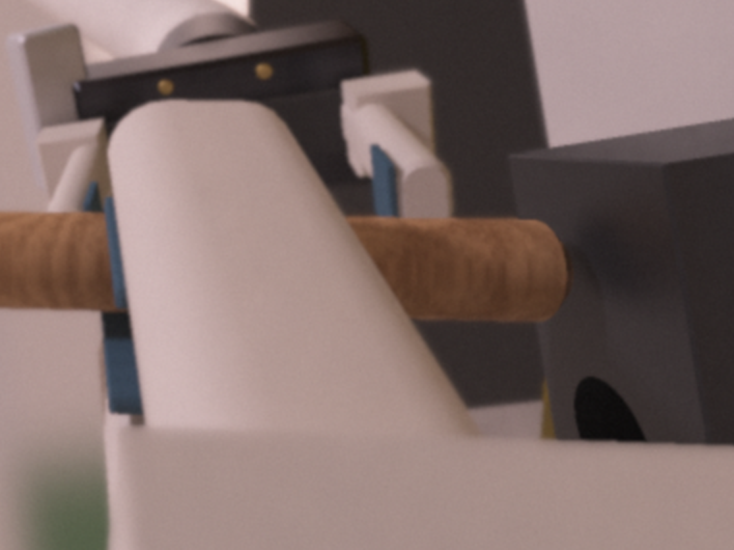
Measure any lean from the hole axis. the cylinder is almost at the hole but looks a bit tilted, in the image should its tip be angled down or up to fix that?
its tip should be angled up.
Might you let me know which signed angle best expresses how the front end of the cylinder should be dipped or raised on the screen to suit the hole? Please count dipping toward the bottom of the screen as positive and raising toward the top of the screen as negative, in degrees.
-8°
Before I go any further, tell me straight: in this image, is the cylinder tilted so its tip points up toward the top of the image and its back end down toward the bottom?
No
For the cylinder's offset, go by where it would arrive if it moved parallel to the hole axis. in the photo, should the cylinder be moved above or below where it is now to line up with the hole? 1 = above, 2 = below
2
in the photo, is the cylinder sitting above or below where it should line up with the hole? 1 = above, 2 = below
1
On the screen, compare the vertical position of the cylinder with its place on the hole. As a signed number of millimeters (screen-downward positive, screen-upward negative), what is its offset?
-19.4 mm
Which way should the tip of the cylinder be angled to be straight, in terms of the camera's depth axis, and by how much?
Toward the camera, 8°
